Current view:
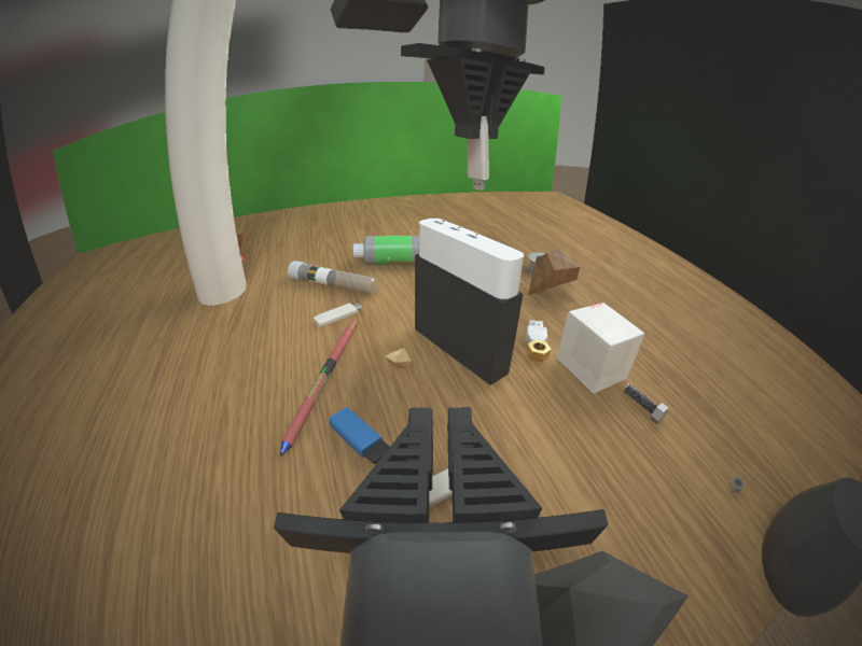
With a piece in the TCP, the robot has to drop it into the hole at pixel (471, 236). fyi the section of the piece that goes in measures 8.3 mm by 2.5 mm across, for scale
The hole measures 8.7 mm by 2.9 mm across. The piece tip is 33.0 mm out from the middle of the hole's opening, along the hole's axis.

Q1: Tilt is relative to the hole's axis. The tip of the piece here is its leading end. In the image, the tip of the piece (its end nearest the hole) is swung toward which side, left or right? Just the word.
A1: right

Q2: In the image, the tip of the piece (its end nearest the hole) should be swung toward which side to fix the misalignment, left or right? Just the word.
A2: left

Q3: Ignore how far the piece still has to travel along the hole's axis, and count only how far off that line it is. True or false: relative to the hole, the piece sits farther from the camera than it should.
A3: False

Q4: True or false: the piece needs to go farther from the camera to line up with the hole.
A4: True

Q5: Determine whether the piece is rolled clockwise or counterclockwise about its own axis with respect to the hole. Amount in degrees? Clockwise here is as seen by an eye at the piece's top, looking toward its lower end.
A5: Can't tell exactly from this view: somewhere between 32° clockwise and 5° counterclockwise. A closer look or another angle would help.

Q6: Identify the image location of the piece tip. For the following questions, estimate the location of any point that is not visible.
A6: (478, 189)

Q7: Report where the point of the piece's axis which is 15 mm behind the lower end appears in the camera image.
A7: (478, 164)

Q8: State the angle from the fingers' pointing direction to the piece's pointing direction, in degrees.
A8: 6

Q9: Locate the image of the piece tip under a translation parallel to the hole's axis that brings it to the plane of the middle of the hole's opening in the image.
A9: (475, 239)

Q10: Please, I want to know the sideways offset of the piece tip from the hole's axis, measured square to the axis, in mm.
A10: 6
